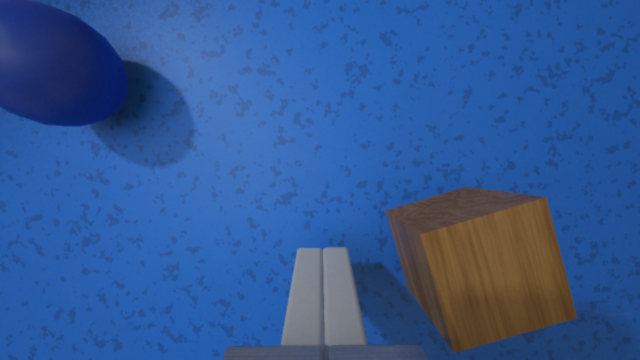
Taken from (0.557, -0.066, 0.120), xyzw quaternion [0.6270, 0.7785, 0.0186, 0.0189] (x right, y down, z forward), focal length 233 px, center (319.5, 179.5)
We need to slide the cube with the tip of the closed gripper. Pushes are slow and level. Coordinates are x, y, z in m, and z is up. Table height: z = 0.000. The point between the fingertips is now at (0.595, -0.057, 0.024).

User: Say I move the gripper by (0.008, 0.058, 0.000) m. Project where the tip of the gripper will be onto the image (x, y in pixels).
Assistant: (452, 309)

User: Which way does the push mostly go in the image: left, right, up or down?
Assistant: right

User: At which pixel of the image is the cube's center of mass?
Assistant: (461, 253)

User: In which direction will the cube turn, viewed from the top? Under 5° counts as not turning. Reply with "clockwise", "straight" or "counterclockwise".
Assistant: counterclockwise

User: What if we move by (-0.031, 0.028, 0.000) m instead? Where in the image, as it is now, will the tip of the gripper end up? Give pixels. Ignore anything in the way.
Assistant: (406, 205)

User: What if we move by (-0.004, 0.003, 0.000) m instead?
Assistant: (332, 255)
